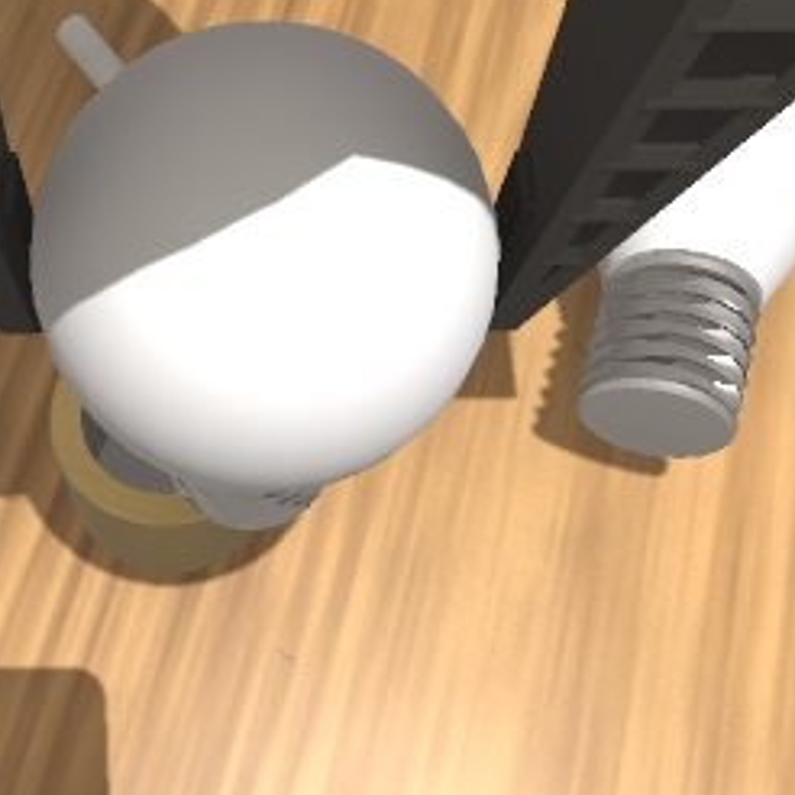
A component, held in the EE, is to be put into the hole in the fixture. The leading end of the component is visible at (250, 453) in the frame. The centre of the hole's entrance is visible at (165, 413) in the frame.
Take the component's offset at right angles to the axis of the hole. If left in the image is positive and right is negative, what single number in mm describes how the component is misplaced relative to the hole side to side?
-13.0 mm
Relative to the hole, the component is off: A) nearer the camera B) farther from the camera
A
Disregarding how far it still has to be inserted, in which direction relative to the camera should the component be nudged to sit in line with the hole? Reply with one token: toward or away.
away
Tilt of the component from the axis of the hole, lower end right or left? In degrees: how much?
0°
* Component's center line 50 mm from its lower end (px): (261, 291)
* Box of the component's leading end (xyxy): [173, 383, 326, 526]
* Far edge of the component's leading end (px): (246, 383)
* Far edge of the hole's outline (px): (164, 337)
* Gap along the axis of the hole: 4.3 mm
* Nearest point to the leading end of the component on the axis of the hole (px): (164, 402)
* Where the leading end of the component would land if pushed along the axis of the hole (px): (249, 463)
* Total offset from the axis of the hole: 15.7 mm
